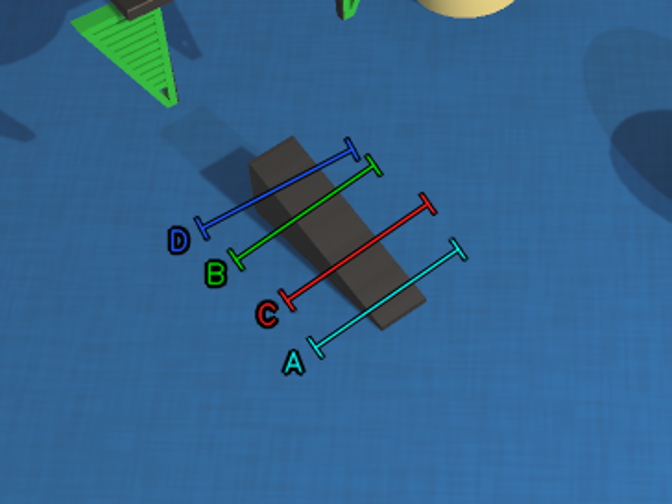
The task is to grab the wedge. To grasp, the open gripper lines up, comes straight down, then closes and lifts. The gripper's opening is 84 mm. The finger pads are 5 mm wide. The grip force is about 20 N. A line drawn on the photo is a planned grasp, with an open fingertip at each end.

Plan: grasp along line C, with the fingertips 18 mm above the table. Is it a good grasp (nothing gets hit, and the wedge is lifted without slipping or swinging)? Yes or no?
No
